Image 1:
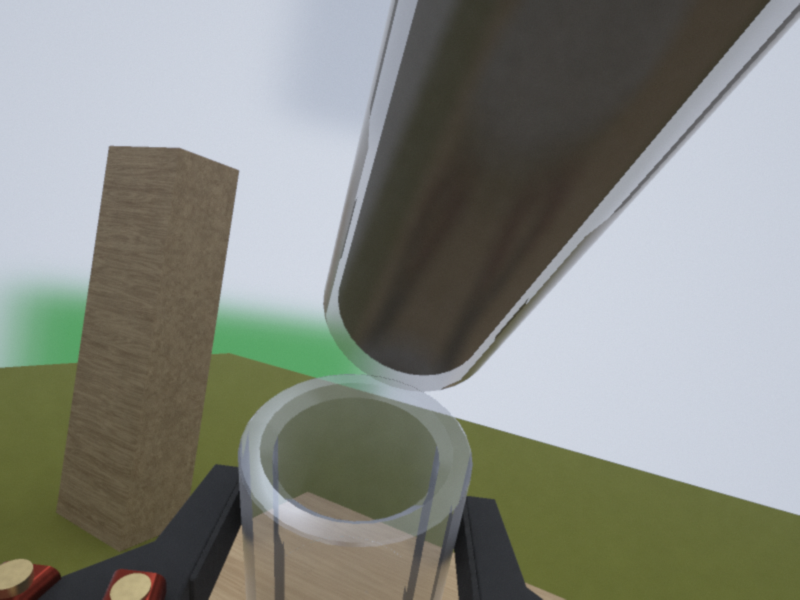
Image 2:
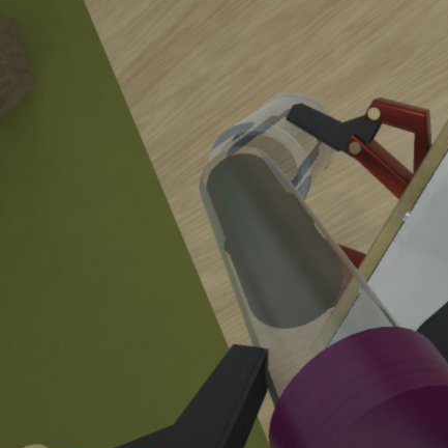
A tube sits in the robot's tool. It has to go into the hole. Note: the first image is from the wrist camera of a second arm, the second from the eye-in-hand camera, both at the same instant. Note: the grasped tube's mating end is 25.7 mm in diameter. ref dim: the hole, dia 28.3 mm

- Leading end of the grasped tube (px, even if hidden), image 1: [410, 311]
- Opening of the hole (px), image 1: [358, 441]
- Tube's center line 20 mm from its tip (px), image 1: [457, 221]
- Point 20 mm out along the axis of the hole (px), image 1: [367, 342]
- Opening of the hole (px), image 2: [259, 173]
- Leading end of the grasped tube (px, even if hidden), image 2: [241, 183]
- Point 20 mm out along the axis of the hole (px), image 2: [240, 191]
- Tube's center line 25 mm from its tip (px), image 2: [258, 215]
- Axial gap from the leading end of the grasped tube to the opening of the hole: 26.2 mm
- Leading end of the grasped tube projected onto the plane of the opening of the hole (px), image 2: [265, 159]
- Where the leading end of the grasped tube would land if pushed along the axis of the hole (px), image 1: [392, 445]
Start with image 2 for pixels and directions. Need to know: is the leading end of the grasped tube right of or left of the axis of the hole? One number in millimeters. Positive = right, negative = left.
2.8
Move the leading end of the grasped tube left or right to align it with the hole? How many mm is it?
2.8 mm left
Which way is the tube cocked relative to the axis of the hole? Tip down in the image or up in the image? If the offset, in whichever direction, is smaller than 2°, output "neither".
Up
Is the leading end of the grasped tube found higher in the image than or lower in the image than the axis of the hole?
Higher
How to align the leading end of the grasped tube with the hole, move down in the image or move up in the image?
Down
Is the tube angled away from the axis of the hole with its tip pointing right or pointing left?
Left
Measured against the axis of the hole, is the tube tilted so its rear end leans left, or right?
Right
